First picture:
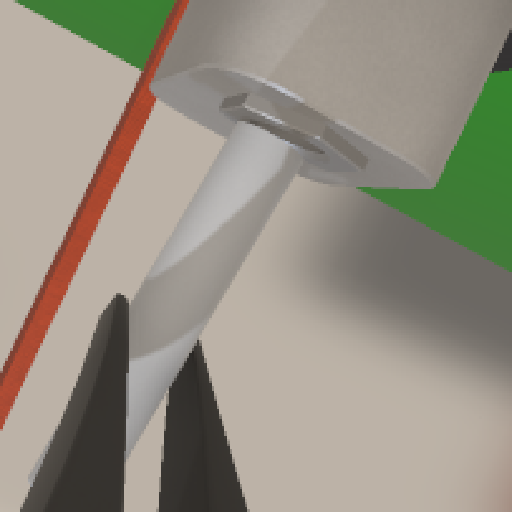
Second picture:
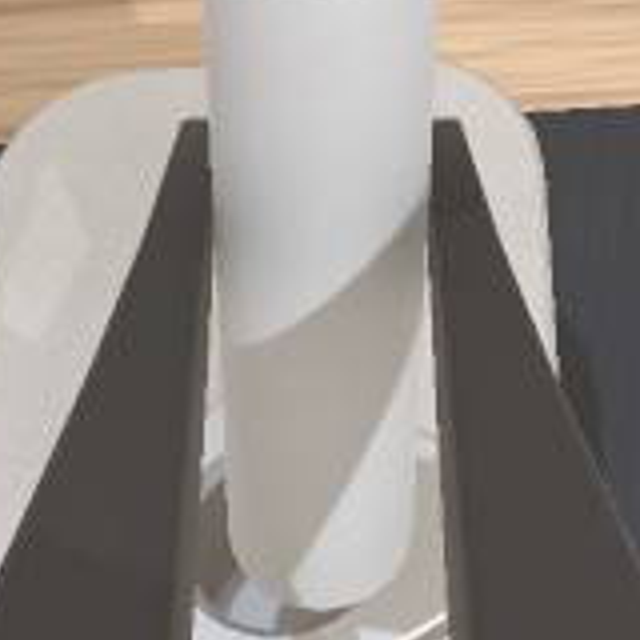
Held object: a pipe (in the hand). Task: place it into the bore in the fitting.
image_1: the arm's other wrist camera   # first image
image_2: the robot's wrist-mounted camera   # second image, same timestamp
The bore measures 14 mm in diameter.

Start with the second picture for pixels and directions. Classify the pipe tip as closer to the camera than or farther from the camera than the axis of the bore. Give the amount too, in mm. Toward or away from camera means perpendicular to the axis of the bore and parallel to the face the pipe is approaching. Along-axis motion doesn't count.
closer, 0.8 mm

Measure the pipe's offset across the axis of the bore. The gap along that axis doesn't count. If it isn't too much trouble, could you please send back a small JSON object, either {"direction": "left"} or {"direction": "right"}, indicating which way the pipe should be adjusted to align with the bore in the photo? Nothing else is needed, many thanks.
{"direction": "left"}

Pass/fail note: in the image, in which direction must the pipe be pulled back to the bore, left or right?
Left
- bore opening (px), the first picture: (289, 141)
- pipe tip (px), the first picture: (270, 142)
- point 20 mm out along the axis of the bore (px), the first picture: (240, 243)
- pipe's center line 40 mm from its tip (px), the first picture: (154, 337)
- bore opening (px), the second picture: (279, 533)
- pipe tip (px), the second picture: (320, 523)
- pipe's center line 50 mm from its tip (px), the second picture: (321, 129)
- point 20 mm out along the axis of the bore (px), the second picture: (250, 397)
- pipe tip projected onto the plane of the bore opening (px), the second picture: (322, 534)
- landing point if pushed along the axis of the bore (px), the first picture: (274, 133)

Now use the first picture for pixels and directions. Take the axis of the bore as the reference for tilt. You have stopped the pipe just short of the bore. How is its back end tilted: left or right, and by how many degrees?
Left, 5°

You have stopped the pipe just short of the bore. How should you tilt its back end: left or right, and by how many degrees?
Right, 5°
